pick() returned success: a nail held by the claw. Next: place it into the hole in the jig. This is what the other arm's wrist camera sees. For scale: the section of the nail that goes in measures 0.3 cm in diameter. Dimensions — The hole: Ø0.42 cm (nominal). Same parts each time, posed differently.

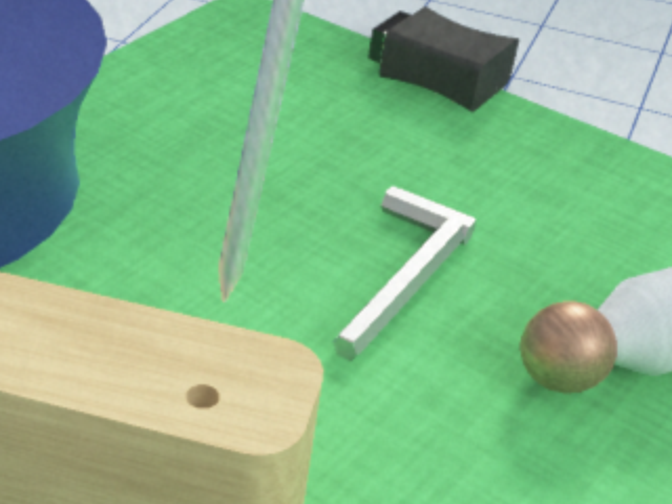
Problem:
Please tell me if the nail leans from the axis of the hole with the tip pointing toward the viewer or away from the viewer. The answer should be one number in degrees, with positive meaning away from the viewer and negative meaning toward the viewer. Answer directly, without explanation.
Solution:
-7

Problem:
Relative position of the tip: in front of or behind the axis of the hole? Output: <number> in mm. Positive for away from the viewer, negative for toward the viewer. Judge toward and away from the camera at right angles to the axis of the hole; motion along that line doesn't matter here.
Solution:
+3.1
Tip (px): (223, 301)

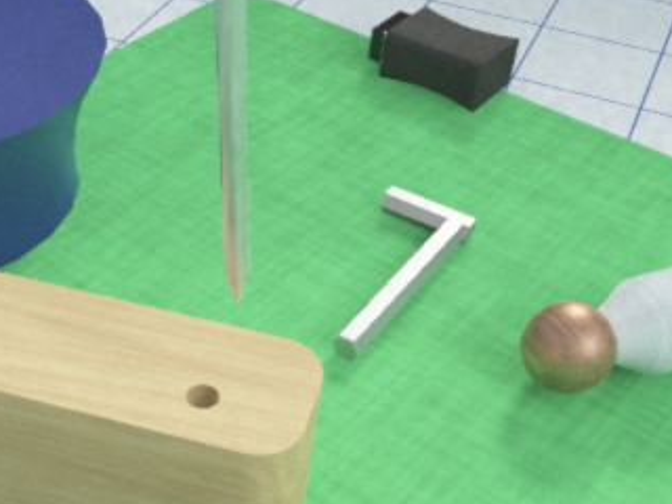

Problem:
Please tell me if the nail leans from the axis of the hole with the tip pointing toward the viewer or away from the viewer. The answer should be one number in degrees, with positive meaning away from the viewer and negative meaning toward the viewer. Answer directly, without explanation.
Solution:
+2

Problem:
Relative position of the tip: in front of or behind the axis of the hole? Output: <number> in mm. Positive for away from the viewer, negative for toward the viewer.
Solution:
+5.7
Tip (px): (237, 300)

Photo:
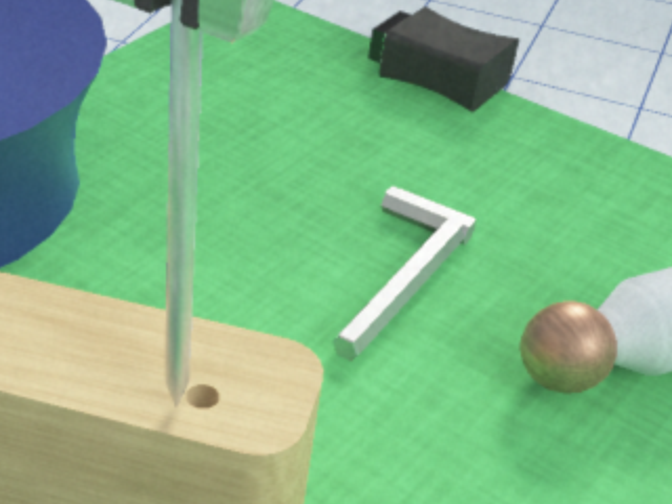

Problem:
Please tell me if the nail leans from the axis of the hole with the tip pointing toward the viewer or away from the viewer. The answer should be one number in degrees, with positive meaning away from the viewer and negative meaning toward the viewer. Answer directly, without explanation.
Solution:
0

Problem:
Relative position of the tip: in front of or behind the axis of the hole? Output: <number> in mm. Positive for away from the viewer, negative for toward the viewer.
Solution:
-1.9
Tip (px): (176, 405)

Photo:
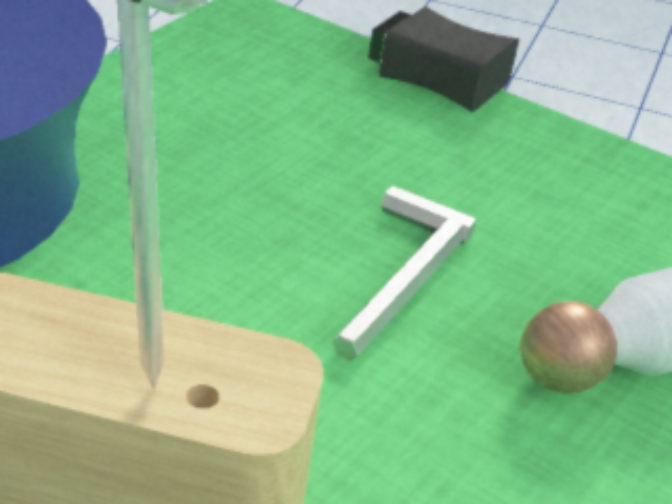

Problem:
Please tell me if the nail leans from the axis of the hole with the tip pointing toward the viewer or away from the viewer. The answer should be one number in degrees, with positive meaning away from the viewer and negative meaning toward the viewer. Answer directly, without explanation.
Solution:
-2

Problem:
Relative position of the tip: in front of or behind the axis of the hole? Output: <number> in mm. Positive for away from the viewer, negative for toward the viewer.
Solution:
+1.1
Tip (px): (153, 387)

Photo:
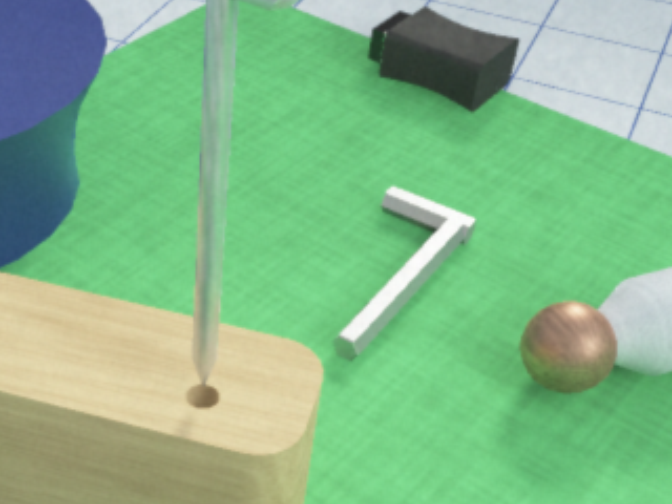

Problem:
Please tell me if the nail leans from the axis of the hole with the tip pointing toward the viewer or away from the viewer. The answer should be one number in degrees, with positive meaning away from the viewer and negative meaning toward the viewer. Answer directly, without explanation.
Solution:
0

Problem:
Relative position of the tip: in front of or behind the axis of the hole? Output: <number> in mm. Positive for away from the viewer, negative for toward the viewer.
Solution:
0.0
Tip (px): (203, 384)

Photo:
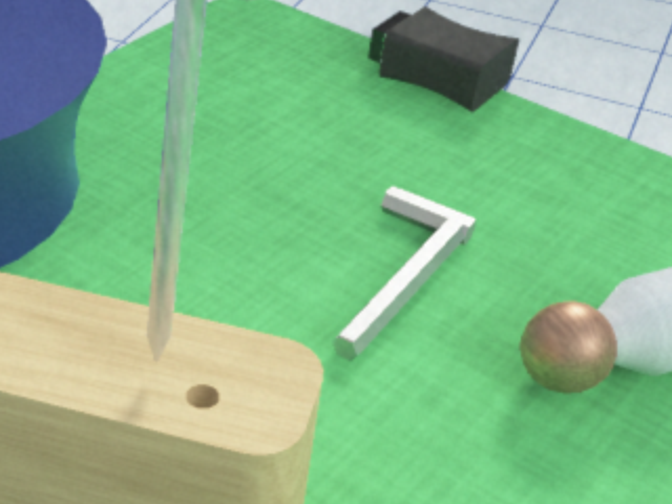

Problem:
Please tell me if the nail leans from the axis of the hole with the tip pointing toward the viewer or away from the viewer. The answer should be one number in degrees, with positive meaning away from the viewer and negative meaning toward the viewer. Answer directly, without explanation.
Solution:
+2

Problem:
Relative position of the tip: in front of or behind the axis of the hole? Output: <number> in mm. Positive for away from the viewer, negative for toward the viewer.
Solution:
+4.1
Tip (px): (156, 360)

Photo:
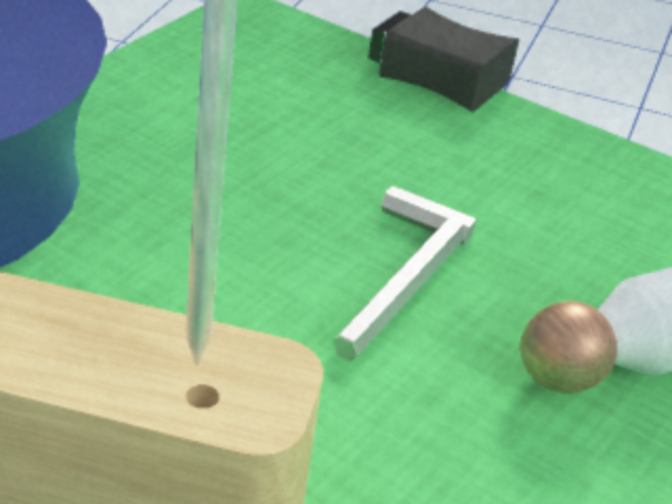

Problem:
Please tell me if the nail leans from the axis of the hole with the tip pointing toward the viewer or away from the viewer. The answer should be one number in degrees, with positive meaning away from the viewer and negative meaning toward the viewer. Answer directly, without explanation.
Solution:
-1

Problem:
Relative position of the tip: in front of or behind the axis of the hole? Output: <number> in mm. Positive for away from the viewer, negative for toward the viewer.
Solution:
-1.5
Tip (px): (196, 364)

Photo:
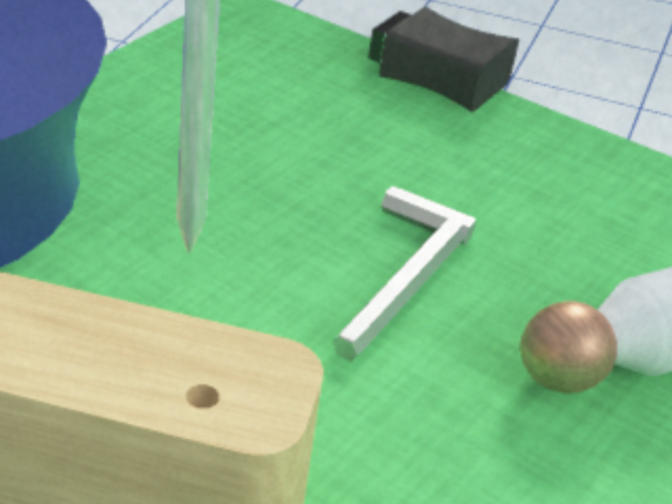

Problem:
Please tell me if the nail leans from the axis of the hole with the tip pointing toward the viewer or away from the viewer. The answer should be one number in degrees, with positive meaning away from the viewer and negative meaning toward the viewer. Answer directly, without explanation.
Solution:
+2

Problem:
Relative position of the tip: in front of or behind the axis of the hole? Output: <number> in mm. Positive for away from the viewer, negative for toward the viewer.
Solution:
-5.4
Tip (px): (189, 251)
